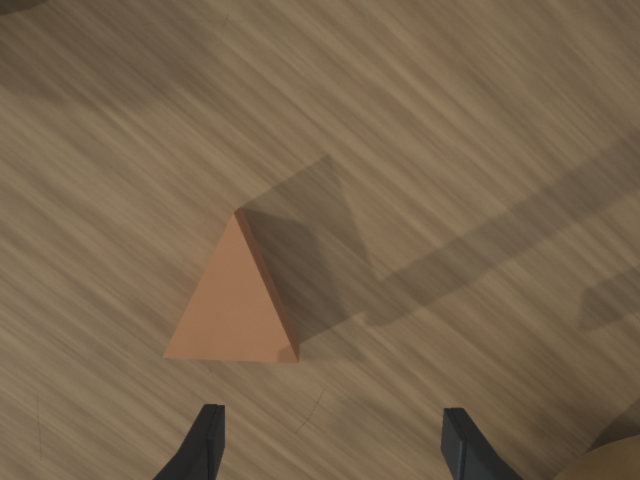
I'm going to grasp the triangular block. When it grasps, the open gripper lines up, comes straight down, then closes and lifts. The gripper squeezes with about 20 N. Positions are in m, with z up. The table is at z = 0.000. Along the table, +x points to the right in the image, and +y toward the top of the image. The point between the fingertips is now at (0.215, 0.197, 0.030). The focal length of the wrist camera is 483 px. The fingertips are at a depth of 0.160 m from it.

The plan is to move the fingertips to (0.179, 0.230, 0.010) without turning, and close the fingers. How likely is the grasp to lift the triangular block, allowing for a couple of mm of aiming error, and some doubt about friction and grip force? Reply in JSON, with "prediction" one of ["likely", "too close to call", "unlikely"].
{"prediction": "likely"}

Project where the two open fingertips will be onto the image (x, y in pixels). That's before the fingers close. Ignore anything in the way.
(130, 311) and (332, 315)
